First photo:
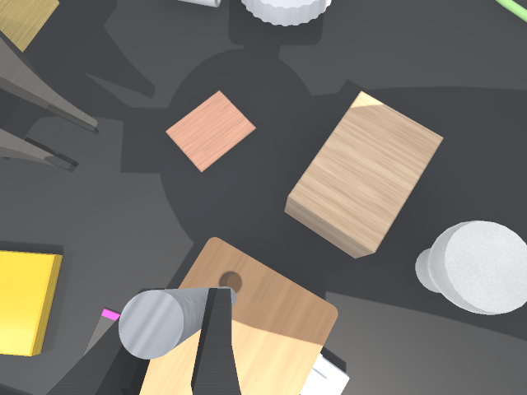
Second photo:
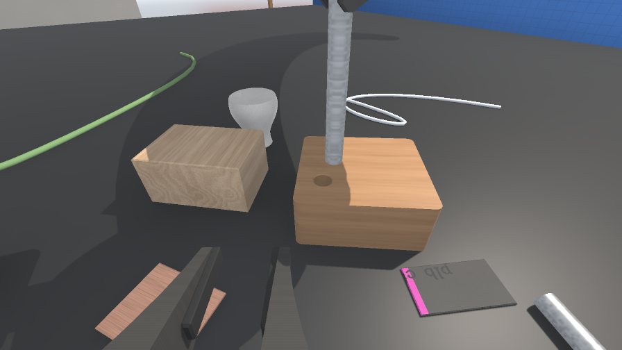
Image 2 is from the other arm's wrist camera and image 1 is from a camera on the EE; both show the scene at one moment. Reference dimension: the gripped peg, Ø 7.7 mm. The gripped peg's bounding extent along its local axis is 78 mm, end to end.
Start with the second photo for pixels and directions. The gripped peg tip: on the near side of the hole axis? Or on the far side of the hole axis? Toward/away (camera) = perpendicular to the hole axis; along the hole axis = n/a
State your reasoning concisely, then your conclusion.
Tip at (333, 160), hole at (322, 179)
Gap along the axis ≈ 10.1 mm
Pushed straight in, it lands at (332, 177)
Its miss has a component of 2.8 px to the far side
Scale that way ≈ 1.32 px/mm
Offset = 2.8 / 1.32 = 2.1 mm
Answer: far side
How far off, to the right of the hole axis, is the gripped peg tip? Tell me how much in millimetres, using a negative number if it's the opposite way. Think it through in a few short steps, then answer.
Tip at (333, 160), hole at (322, 179)
Gap along the axis ≈ 10.1 mm
Pushed straight in, it lands at (332, 177)
Its miss has a component of 9.9 px right
Scale that way ≈ 2.12 px/mm
Offset = 9.9 / 2.12 = 4.7 mm
Answer: 4.7
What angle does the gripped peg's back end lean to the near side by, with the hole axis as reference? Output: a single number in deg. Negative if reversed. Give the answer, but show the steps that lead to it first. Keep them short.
If it were straight, the gripped peg would be seen about 55° from end-on
It's seen about 56° from end-on
Its back end leans 56 - 55 = 1° to the far side, so its tip points to the near side
Answer: -1
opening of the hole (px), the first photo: (230, 282)
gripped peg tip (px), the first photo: (225, 297)
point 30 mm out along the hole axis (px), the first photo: (219, 282)
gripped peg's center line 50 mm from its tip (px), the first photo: (197, 307)
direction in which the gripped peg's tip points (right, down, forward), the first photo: [0.00, 0.26, 0.97]
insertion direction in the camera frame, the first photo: [0.01, 0.26, 0.97]
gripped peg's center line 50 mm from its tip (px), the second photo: (339, 37)
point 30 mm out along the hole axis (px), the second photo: (324, 121)
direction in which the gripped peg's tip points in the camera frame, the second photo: [0.02, 0.80, 0.60]
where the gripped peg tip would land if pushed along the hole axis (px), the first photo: (228, 296)
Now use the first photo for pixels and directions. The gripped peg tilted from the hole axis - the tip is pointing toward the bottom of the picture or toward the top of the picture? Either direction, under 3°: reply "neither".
neither
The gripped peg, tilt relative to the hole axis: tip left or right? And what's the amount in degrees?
left, 1°
